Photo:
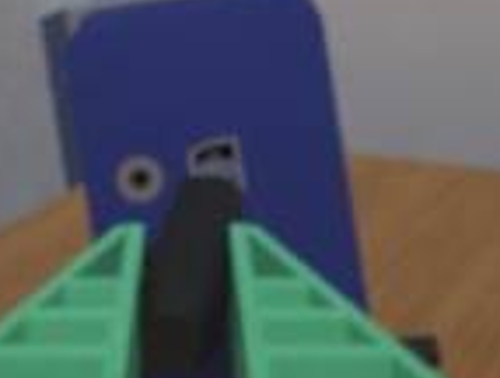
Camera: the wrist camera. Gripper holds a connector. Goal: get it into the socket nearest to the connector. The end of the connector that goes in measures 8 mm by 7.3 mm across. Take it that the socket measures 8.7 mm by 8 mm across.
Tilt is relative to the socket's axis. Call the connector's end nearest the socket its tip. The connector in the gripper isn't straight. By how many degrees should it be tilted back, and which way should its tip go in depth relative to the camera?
3°, tip away from the camera
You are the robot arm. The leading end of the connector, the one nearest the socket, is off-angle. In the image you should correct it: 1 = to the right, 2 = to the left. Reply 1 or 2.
2
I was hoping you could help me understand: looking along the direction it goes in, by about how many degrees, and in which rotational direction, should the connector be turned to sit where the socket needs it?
9° counterclockwise
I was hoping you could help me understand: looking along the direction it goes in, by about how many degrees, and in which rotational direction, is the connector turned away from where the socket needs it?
9° clockwise
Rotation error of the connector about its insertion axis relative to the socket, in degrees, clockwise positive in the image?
+9
